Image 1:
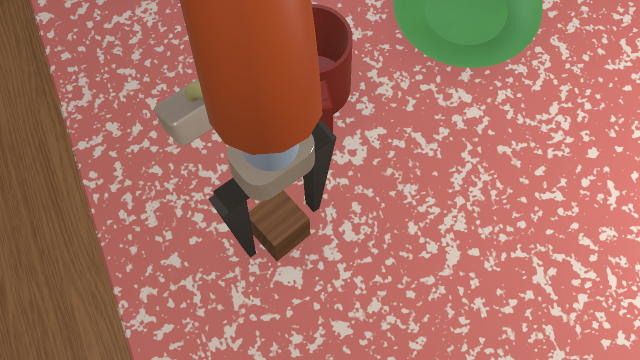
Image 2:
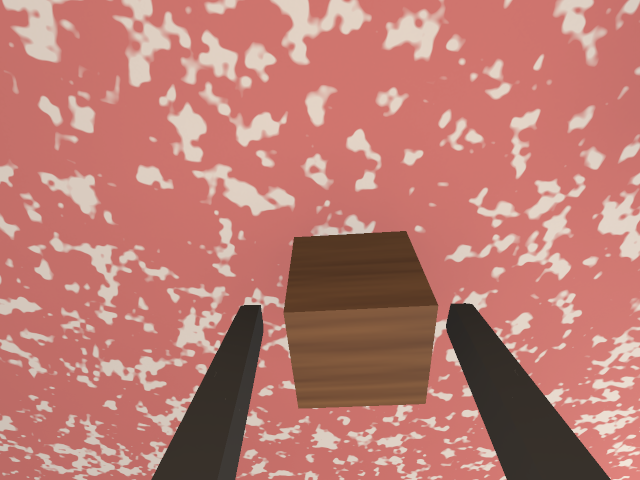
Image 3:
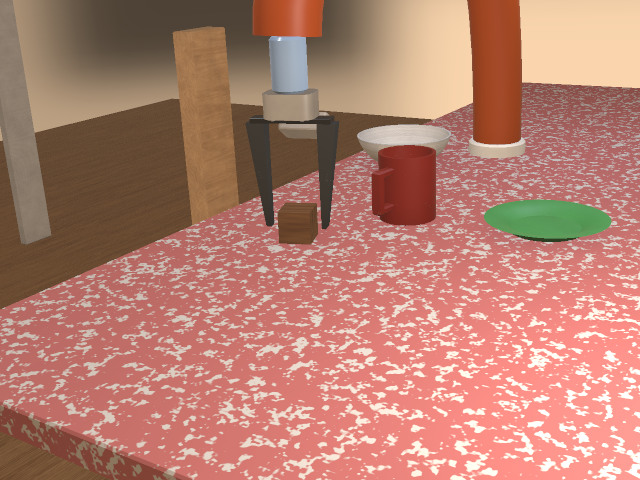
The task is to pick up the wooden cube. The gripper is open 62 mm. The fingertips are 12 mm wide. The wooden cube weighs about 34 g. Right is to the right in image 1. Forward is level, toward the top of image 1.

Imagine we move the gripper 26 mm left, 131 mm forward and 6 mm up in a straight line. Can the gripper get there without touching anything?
No.
